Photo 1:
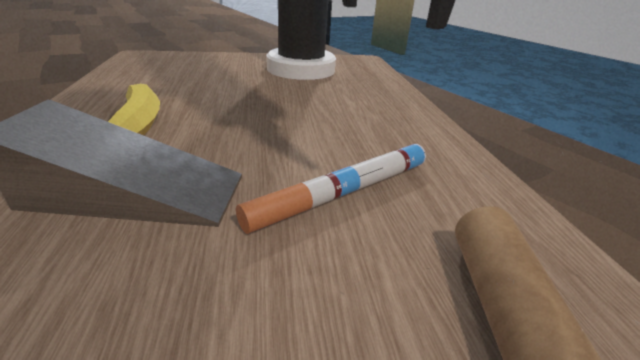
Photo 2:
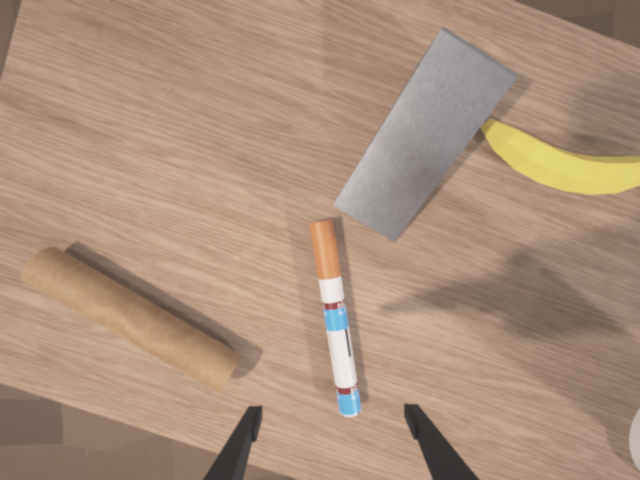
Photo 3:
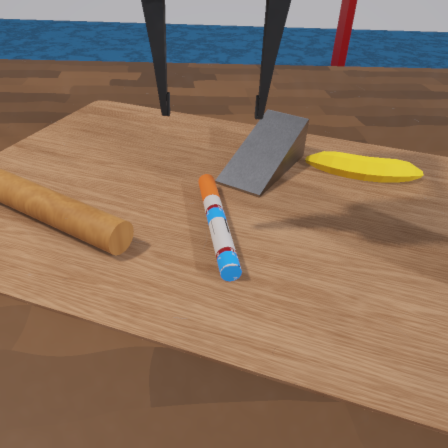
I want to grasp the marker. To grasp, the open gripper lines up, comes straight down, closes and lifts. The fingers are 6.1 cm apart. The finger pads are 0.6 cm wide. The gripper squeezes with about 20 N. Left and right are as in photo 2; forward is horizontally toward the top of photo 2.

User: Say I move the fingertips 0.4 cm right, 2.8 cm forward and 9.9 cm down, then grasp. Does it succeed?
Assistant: Yes.

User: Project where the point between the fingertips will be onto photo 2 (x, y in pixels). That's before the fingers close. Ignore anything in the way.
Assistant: (332, 292)
